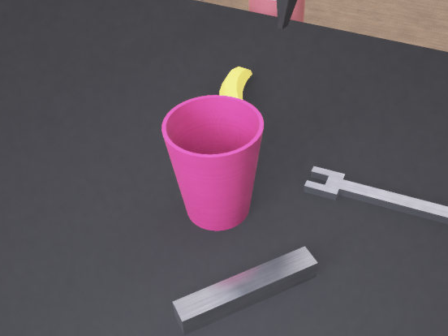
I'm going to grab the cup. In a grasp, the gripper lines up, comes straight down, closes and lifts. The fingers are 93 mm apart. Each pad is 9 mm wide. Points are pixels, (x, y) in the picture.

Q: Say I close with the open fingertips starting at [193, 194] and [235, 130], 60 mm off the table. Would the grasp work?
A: Yes.
